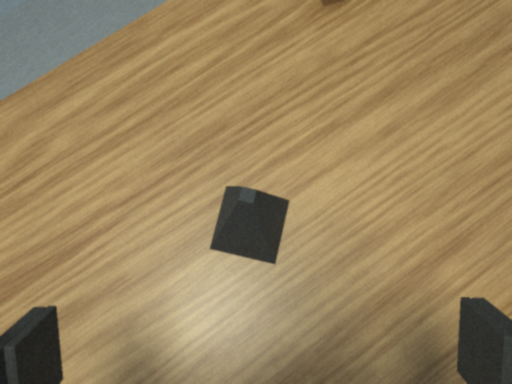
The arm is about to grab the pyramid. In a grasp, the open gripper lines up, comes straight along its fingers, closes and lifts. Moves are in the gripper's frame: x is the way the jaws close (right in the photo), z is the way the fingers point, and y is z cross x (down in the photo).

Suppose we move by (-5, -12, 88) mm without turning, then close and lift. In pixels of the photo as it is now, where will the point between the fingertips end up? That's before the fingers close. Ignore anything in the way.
(244, 221)

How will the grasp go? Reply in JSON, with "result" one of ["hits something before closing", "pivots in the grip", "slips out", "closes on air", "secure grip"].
{"result": "secure grip"}
